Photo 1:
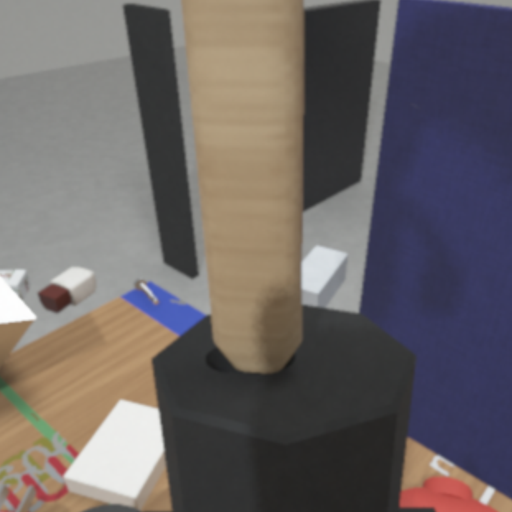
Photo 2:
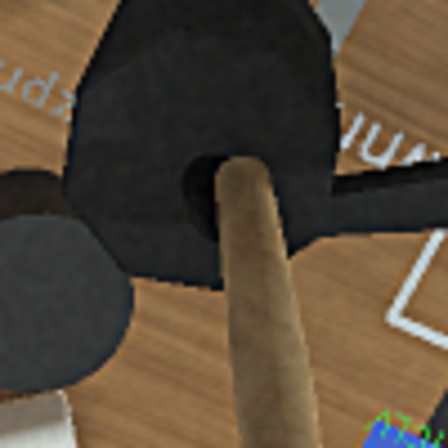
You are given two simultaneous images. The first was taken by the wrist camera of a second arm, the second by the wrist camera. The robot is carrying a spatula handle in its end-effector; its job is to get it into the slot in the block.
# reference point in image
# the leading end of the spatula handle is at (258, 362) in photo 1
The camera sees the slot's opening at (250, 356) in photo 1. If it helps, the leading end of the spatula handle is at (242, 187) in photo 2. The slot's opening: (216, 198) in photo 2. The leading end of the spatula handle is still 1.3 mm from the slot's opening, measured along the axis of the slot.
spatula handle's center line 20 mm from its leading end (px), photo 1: (252, 217)
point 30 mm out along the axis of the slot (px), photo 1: (240, 131)
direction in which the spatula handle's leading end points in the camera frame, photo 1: [0.00, 0.87, 0.49]
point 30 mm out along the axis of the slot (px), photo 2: (203, 297)
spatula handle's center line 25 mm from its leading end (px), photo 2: (253, 263)
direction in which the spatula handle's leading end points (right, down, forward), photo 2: [-0.10, -0.31, 0.95]
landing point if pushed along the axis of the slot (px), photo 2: (242, 183)
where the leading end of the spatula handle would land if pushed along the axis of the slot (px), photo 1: (259, 370)
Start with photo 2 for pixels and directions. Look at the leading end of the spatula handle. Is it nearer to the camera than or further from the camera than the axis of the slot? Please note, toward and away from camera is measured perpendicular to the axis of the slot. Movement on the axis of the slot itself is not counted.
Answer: nearer
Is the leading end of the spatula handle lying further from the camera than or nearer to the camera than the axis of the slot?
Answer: nearer
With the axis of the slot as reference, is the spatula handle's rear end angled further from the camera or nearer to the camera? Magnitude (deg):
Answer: 1° nearer
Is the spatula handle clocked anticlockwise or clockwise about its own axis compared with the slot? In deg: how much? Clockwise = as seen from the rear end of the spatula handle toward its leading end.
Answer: 9° clockwise
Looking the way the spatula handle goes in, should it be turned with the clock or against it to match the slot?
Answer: Against it
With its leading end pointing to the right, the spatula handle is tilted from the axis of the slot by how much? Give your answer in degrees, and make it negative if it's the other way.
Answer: -5
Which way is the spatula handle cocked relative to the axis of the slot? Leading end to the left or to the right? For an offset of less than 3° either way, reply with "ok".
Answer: left
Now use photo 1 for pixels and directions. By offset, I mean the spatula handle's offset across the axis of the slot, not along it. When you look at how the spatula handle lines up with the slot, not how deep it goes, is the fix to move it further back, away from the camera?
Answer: Yes
